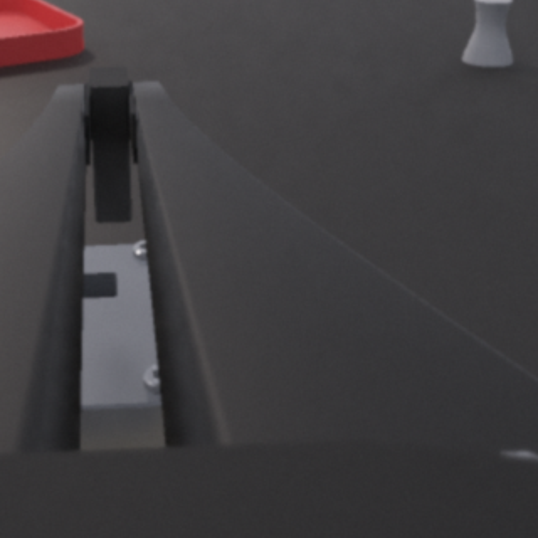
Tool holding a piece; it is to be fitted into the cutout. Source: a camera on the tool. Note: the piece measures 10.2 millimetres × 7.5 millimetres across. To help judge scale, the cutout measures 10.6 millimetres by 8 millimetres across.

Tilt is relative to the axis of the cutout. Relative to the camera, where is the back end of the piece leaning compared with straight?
Toward the camera
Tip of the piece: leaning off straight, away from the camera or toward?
Away
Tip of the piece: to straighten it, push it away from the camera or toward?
Toward
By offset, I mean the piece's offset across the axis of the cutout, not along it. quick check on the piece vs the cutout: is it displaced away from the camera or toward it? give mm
toward the camera, 1.2 mm
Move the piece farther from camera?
Yes
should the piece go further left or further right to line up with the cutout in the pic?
further left
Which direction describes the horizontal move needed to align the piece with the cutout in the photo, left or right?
Left
